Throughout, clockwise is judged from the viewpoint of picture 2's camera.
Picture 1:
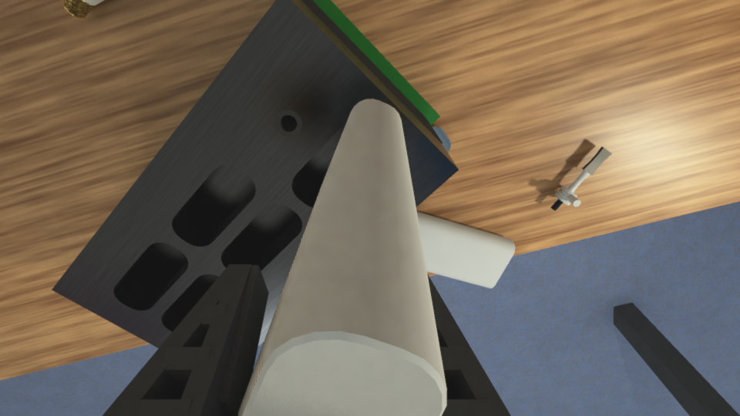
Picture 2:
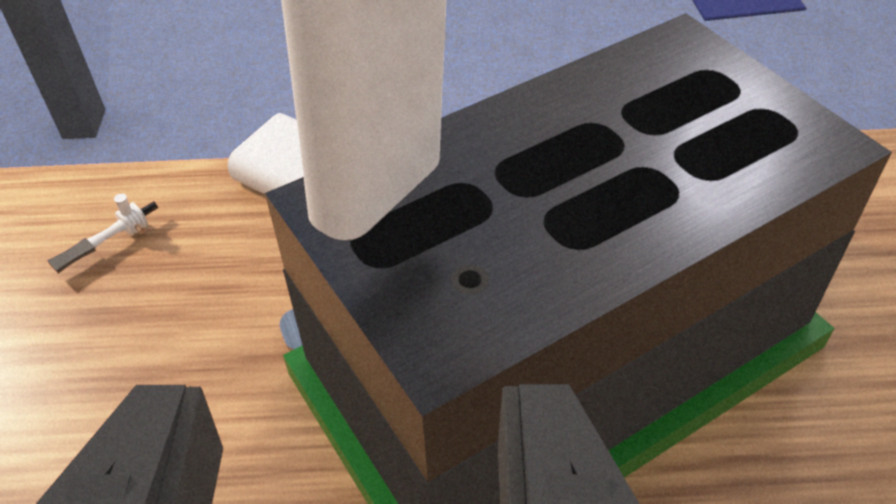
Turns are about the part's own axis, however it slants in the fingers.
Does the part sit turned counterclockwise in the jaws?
No
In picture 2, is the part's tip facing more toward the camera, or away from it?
Away
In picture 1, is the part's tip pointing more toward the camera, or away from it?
Away
